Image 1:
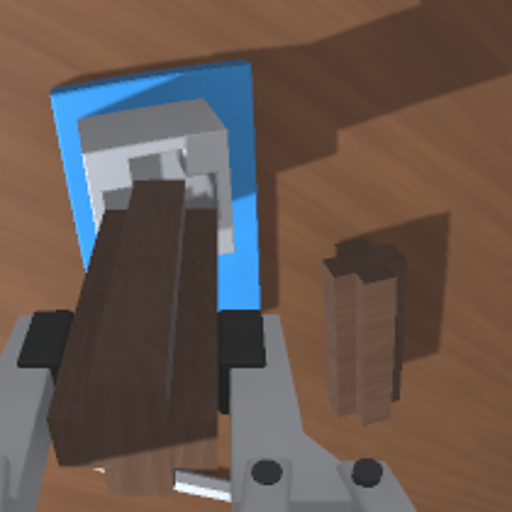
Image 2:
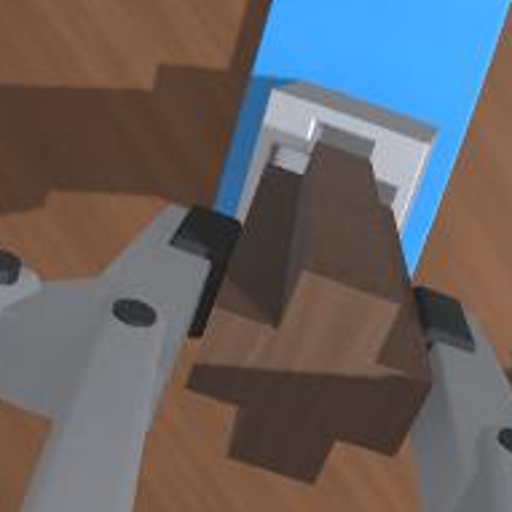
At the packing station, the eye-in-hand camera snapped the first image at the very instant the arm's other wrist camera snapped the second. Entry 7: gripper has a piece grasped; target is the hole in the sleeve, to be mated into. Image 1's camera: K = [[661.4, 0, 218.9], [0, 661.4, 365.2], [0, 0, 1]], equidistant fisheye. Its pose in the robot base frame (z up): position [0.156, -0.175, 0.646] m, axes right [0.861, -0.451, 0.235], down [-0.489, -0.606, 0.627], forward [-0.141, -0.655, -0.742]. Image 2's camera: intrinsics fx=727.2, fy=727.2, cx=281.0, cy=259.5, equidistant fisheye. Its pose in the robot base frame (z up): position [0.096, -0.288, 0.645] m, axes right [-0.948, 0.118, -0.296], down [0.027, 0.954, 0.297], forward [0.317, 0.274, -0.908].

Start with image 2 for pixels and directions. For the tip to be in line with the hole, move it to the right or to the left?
Left
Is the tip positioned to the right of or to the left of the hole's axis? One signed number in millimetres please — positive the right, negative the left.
+2
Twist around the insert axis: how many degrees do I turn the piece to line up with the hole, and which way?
4°, counterclockwise
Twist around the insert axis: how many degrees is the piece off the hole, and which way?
4°, clockwise
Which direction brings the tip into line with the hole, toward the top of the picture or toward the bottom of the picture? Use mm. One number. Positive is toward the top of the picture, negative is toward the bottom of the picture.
+1
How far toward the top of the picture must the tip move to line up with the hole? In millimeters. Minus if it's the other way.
+1
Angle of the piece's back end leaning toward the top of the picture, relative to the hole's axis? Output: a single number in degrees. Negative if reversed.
-3
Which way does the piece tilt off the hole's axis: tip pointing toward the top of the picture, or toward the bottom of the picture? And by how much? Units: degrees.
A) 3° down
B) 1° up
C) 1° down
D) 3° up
D
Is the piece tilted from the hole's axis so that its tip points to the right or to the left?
Left
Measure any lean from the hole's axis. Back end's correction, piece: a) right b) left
b
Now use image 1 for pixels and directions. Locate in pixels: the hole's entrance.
[163, 205]
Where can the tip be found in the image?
[162, 230]
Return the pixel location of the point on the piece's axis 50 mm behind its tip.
[144, 361]
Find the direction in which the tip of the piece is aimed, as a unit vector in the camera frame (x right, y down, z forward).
[0.00, -0.67, 0.75]
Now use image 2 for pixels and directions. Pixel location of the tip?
[319, 210]
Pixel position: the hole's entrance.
[323, 193]
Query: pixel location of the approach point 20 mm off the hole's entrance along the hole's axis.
[300, 213]
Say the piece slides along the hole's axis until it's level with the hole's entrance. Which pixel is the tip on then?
[334, 197]
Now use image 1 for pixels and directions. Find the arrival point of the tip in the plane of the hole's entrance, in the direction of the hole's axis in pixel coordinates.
[154, 207]
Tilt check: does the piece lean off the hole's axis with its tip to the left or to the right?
Right
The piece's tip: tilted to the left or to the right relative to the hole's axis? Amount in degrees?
Right, 14°
